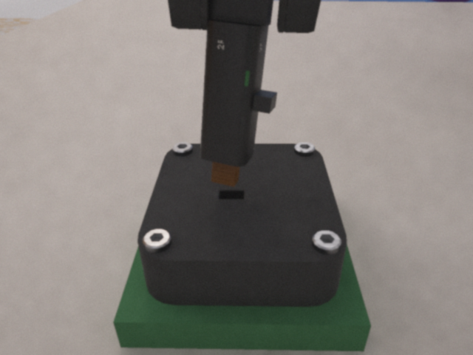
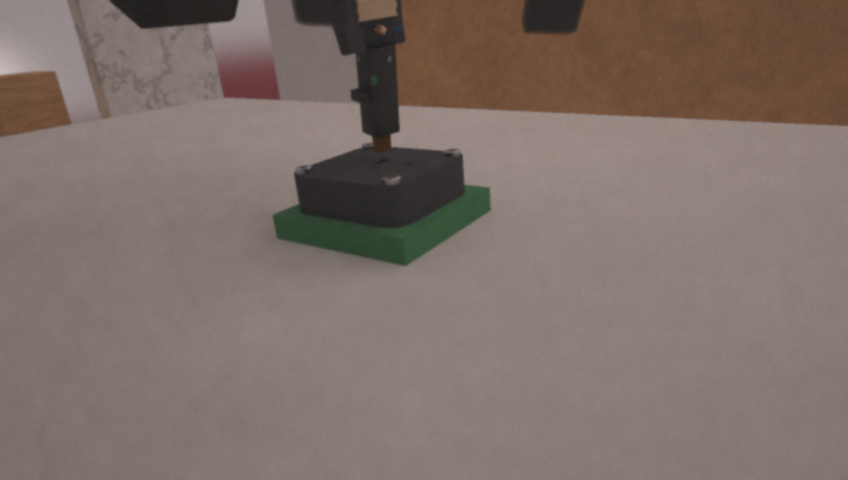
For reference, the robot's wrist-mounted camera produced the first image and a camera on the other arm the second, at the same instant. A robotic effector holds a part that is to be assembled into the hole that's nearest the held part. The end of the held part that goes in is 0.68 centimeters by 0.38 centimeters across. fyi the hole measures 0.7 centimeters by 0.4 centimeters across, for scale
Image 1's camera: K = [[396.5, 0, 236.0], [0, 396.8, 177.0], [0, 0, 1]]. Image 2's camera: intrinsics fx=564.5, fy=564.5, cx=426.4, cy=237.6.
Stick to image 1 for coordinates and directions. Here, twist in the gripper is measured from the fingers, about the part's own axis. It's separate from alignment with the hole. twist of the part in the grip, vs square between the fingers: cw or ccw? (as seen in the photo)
cw
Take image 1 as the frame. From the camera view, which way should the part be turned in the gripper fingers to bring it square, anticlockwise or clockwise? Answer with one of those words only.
anticlockwise
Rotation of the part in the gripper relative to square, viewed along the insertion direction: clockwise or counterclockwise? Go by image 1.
Clockwise
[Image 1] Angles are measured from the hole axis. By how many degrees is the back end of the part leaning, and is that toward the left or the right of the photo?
6°, toward the right.
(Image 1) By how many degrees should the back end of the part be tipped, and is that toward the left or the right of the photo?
6°, toward the left.
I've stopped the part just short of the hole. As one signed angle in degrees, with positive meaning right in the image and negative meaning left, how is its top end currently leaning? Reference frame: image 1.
6°
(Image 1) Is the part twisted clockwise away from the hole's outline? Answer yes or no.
Yes
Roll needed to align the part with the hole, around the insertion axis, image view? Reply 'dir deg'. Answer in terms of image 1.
ccw 16
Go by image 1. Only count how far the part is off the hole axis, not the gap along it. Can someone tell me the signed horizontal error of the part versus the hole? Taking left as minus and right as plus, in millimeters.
-1.8 mm
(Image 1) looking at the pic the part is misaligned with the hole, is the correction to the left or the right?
to the right
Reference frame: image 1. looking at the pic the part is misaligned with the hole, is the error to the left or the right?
to the left
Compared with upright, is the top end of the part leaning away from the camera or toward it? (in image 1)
away
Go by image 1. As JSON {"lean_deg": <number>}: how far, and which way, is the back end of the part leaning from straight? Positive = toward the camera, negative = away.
{"lean_deg": -7}
